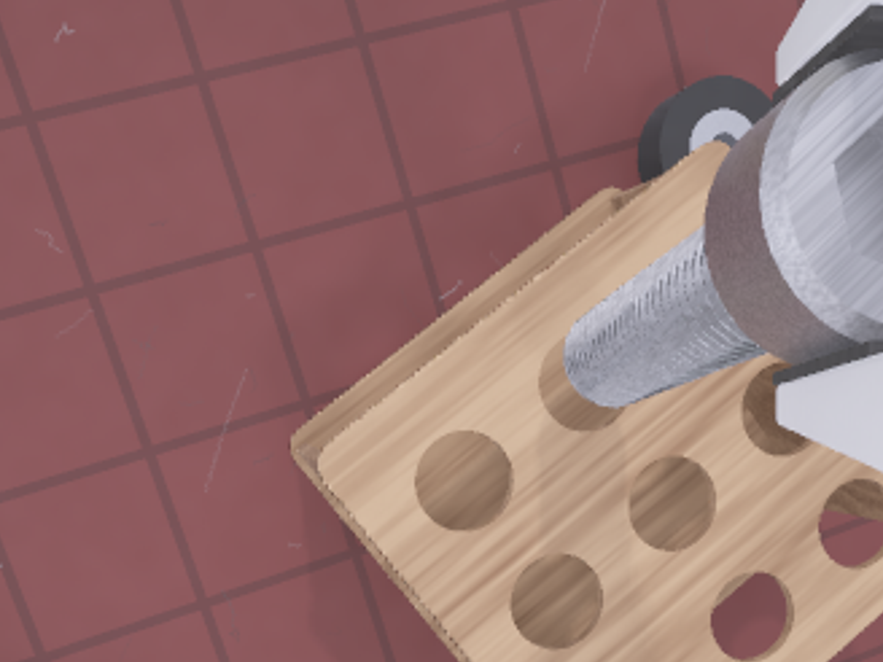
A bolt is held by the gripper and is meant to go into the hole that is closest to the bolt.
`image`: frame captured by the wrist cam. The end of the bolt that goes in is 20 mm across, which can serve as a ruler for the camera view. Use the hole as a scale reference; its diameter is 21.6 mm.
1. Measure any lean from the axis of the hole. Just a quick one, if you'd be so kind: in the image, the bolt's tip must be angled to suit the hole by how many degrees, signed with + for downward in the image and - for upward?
-8°

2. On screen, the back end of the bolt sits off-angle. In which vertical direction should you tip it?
Down

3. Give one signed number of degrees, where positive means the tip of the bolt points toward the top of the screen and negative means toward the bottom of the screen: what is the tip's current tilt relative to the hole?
-8

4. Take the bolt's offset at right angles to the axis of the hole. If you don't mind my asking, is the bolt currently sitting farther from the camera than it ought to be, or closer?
closer

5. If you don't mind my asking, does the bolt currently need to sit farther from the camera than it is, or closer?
farther

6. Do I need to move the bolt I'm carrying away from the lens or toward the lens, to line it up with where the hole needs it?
I need to move it away from the lens.

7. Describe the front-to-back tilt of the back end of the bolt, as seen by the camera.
Leaning toward the camera

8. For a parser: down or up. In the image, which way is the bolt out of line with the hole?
up

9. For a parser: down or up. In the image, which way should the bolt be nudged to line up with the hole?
down

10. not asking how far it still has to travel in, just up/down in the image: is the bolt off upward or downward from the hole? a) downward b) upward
b
